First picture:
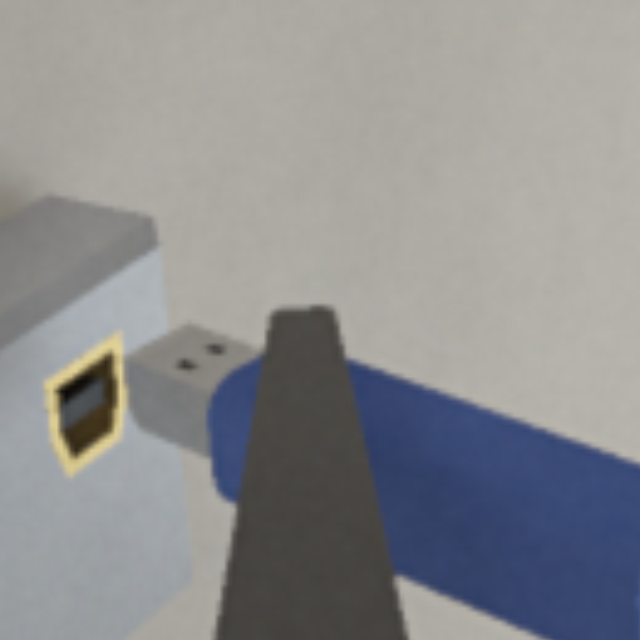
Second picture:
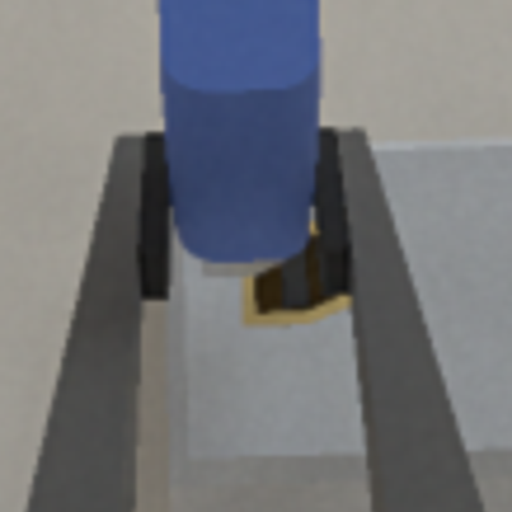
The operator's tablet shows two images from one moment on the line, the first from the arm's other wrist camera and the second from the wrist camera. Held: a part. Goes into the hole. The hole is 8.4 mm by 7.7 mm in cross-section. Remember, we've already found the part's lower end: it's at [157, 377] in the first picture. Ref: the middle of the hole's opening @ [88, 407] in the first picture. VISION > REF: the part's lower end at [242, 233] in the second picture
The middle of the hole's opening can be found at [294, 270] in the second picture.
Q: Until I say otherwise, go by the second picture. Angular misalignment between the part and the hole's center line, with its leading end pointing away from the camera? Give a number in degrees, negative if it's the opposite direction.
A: +9.3
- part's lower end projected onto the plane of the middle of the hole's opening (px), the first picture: [83, 358]
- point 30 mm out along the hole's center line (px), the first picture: [381, 487]
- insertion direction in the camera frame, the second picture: [0.05, 0.63, 0.77]
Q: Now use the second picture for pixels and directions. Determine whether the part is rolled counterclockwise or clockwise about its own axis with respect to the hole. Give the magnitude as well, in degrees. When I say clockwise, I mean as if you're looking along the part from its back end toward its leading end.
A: clockwise, 0.6 deg
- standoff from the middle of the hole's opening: 8.0 mm
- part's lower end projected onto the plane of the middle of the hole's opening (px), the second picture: [243, 271]
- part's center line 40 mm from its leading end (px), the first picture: [535, 528]
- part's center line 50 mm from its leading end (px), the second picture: [239, 26]
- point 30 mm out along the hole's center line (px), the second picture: [296, 112]
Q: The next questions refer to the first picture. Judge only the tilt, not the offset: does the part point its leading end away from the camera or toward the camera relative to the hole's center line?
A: away
